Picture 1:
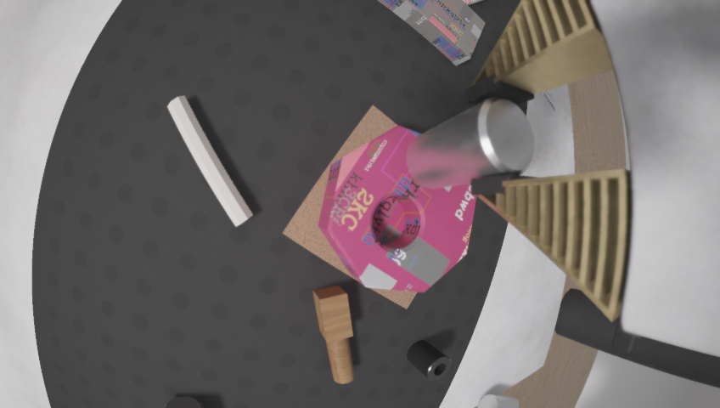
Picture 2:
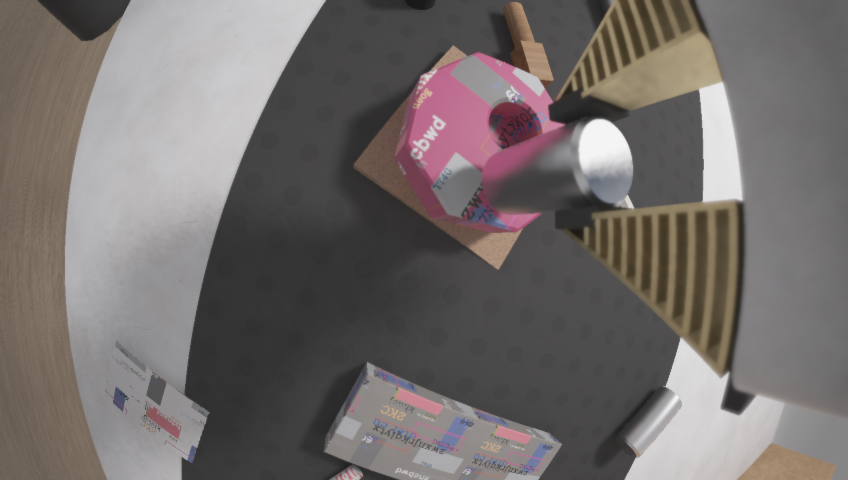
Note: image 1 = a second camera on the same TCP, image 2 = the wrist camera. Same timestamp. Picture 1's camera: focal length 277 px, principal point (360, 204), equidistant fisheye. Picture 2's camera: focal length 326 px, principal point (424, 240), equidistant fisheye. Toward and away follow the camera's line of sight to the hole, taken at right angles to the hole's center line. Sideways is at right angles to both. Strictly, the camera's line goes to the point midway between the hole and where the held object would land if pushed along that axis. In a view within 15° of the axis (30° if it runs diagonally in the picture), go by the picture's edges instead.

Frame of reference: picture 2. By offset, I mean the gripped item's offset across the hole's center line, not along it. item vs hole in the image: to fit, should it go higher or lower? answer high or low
high
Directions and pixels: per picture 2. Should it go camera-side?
No.
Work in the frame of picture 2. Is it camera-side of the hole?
Yes.
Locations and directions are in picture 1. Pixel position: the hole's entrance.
(399, 222)
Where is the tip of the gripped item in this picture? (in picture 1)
(429, 161)
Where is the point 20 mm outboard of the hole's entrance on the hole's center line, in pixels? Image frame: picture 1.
(416, 224)
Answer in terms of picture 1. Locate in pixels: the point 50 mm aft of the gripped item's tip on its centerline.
(489, 141)
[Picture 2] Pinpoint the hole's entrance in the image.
(515, 126)
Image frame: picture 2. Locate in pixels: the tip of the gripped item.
(508, 182)
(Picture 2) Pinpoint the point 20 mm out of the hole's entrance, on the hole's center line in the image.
(535, 115)
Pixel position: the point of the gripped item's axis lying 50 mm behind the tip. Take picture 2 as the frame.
(581, 166)
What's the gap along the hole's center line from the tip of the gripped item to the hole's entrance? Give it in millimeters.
12.3 mm
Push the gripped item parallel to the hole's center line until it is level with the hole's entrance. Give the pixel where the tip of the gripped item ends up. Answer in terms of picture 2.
(496, 186)
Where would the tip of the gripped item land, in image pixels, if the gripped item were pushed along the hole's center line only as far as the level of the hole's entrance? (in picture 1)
(418, 164)
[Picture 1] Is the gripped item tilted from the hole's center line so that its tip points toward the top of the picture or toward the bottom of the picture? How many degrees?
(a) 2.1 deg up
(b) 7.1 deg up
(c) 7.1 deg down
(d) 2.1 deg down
d
